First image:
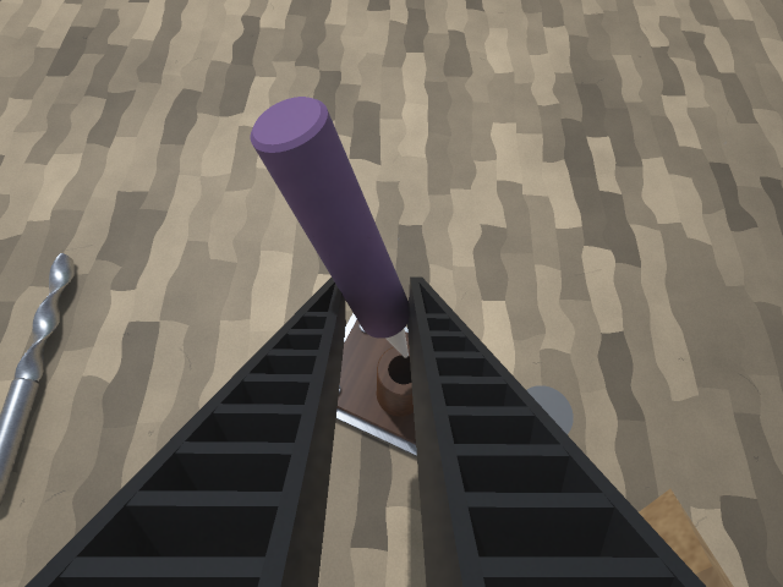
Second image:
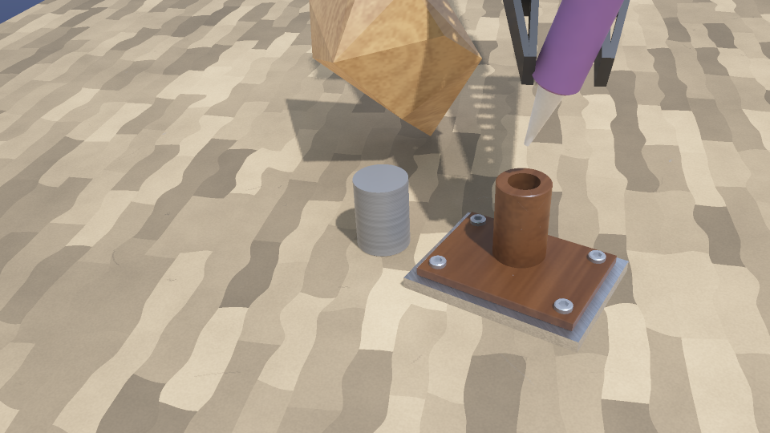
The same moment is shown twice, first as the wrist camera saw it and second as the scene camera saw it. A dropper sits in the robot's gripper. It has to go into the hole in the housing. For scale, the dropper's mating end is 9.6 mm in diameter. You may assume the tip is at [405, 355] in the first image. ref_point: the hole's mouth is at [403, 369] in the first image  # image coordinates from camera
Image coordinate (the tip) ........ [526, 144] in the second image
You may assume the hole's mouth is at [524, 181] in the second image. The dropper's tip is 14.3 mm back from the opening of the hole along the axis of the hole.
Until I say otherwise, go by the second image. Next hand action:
Swing the dropper's top 17 deg left and 7 deg away from the camera, pivoting on its tip. Then guide it straight in.
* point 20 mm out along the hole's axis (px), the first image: [406, 349]
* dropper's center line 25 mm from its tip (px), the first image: [386, 316]
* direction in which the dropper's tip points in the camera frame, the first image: [0.25, 0.56, 0.79]
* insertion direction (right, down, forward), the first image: [-0.04, 0.47, 0.88]
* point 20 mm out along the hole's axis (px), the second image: [527, 128]
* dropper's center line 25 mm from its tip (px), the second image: [555, 81]
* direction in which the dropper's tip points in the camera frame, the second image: [-0.22, 0.70, 0.67]
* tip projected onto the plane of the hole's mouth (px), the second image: [524, 181]
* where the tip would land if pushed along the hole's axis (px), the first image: [403, 369]

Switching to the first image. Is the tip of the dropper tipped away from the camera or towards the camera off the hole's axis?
towards

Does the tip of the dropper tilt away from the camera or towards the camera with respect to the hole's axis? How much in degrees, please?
5 deg towards

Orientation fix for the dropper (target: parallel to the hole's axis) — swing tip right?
no

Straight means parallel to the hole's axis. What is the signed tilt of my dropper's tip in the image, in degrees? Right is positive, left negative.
18°
